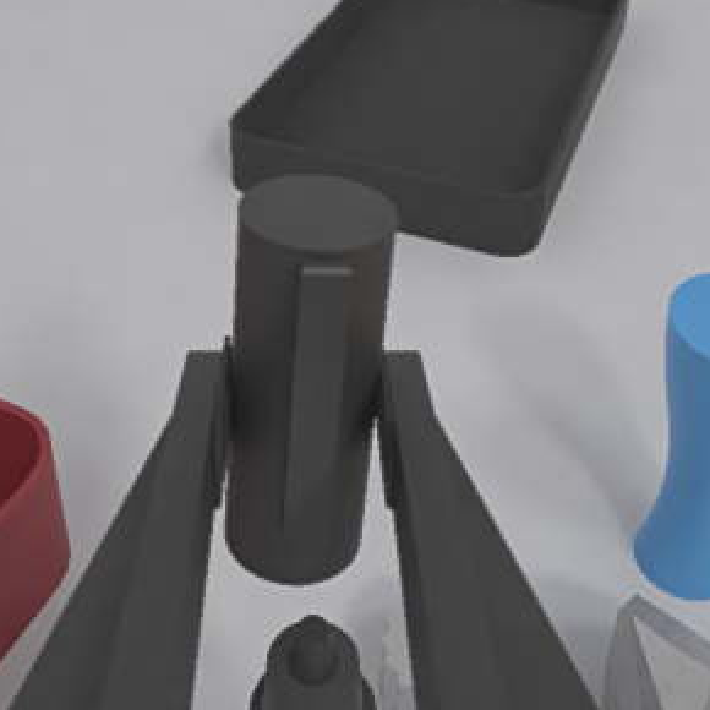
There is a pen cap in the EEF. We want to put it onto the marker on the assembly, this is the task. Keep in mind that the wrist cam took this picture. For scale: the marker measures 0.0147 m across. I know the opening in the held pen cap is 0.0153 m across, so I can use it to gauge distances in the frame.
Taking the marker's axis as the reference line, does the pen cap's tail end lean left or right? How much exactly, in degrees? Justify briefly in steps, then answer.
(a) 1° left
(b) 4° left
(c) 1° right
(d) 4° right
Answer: Bottom at (292,533)
30 mm back along its center line: (307,348)
If it were straight, that would be at (290,368)
The difference has a component of 16.5 px right
At about 8.28 px/mm, that's 16.5 / 8.28 = 2.0 mm
Its tail end leans asin(2.0 / 30) = 4° that way, so its bottom points left
Answer: d
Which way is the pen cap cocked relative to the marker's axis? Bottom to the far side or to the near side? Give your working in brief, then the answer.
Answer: If it were straight, the pen cap would be seen about 38° from end-on
It's seen about 46° from end-on
Its tail end leans 46 - 38 = 8° to the far side, so its bottom points to the near side
Answer: near side
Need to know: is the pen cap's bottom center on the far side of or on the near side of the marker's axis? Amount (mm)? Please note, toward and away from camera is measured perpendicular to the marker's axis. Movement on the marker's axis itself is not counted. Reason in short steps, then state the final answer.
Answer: Bottom at (292,533), marker at (313,628)
Gap along the axis ≈ 14.8 mm
Pushed straight on, it lands at (293,601)
Its miss has a component of 26.9 px to the far side
Scale that way ≈ 6.44 px/mm
Offset = 26.9 / 6.44 = 4.2 mm
Answer: far side, 4.2 mm
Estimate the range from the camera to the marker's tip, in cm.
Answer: 16.4 cm
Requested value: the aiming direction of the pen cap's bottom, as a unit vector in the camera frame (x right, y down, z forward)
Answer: [-0.06, 0.91, 0.42]
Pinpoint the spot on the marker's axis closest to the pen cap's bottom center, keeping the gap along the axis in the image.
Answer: (313,560)
